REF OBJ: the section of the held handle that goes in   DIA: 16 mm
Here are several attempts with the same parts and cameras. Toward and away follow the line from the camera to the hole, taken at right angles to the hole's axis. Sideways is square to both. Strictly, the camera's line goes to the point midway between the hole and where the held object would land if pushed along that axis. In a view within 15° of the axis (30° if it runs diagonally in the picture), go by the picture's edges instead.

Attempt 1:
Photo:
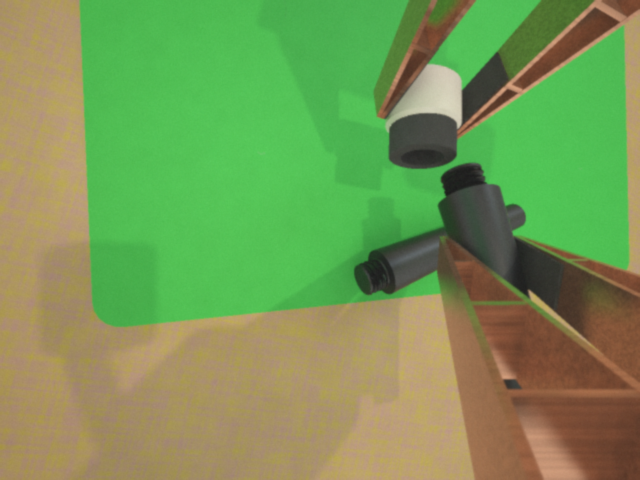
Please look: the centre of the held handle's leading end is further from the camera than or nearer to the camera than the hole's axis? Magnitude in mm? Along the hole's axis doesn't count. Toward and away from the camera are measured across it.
further, 4.9 mm
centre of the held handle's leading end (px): [460, 172]
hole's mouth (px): [421, 157]
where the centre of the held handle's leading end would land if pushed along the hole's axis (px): [460, 160]

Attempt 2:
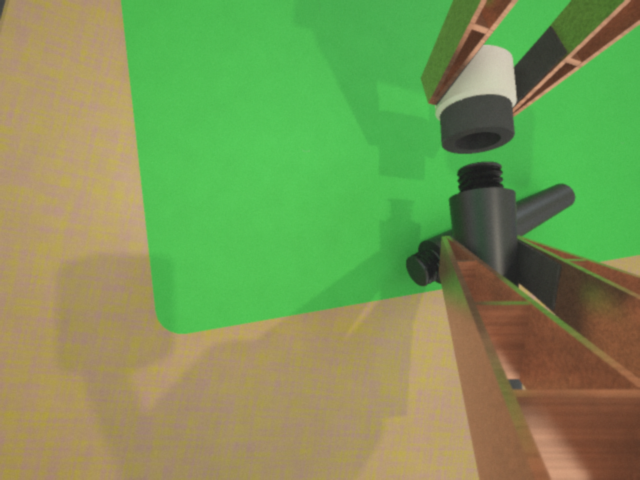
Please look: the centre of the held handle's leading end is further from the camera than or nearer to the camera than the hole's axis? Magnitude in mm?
0.0 mm
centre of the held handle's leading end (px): [479, 168]
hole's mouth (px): [477, 141]
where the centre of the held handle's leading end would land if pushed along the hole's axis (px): [477, 141]

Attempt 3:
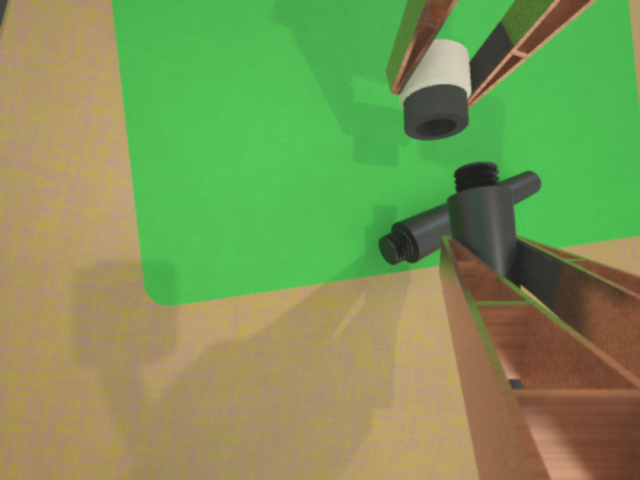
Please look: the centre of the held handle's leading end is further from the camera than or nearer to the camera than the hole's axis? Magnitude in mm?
nearer, 5.9 mm
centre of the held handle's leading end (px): [475, 169]
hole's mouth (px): [436, 128]
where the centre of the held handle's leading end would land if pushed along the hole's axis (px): [471, 116]

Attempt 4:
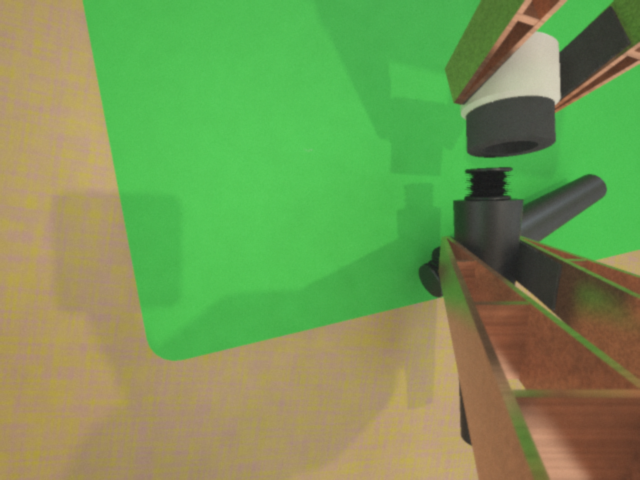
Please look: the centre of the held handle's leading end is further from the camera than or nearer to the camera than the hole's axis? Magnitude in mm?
further, 8.4 mm
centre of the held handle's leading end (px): [488, 168]
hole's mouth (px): [509, 148]
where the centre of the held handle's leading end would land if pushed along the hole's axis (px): [487, 156]

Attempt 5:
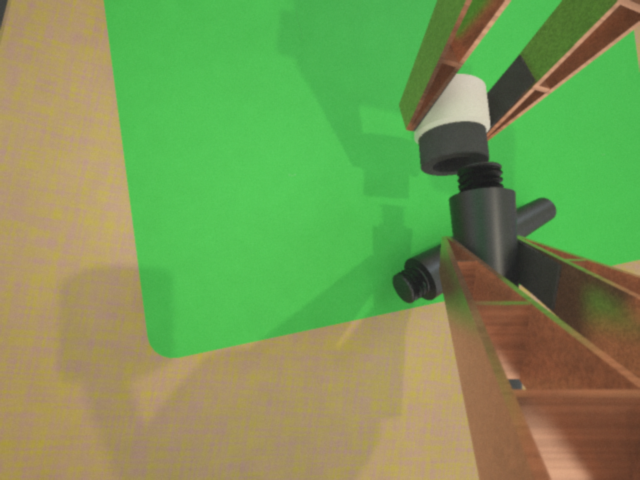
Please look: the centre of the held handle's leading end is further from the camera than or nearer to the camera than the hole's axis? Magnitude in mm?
nearer, 3.6 mm
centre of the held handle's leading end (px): [479, 168]
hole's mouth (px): [454, 165]
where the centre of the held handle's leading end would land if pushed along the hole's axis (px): [477, 158]

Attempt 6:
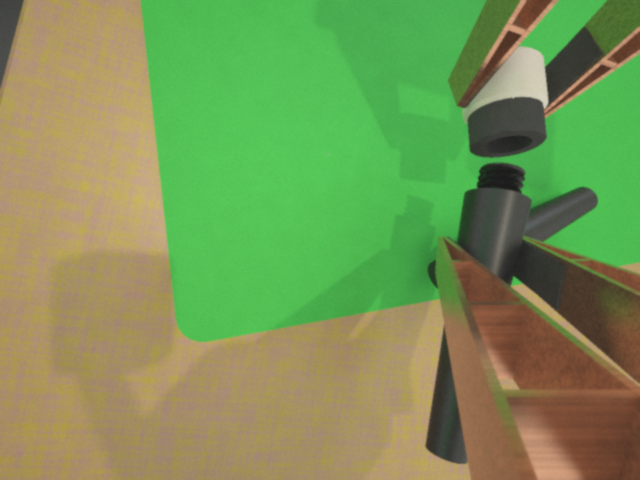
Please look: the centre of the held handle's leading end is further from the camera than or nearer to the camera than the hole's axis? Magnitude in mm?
further, 0.7 mm
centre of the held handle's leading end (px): [502, 170]
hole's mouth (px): [506, 145]
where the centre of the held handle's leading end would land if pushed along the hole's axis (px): [500, 146]

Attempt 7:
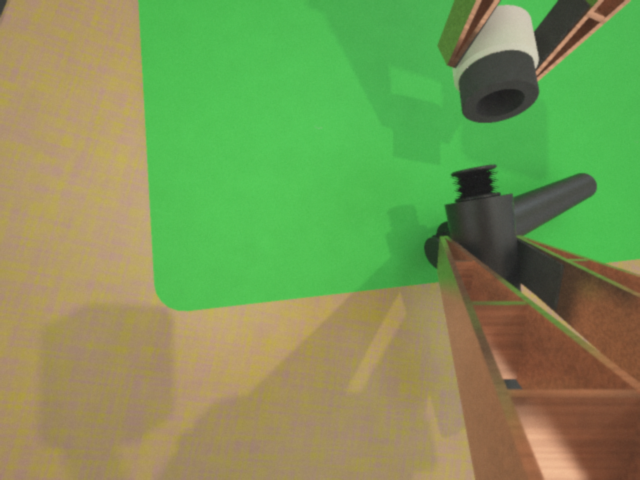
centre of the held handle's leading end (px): [472, 168]
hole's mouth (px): [499, 103]
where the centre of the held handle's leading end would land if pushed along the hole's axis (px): [465, 110]

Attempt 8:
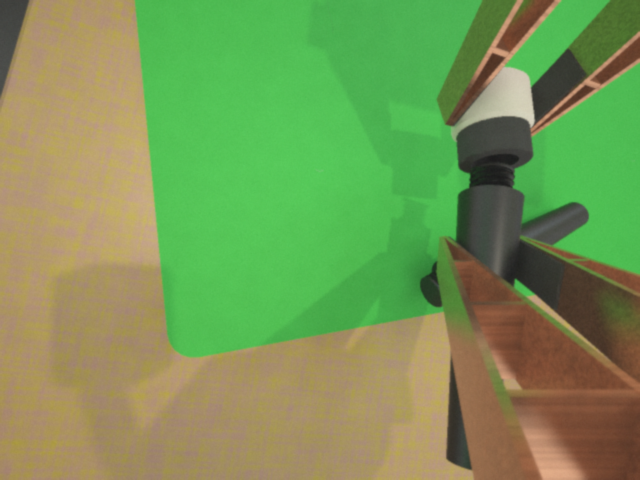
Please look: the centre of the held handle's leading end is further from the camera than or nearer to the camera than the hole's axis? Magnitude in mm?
further, 2.0 mm
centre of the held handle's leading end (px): [492, 170]
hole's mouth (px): [494, 162]
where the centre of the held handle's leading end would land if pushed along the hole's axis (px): [491, 165]
